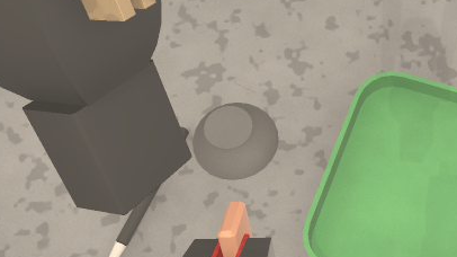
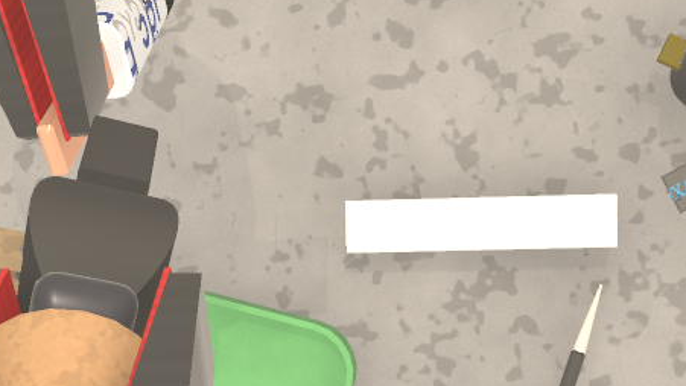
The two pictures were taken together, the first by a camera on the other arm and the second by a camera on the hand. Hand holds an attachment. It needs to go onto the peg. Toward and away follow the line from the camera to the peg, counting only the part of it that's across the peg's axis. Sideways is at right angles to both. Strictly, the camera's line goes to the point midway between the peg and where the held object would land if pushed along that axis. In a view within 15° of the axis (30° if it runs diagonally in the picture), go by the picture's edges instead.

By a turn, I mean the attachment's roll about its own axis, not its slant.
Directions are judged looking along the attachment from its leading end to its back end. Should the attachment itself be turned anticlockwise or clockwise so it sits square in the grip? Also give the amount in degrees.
clockwise, 19°
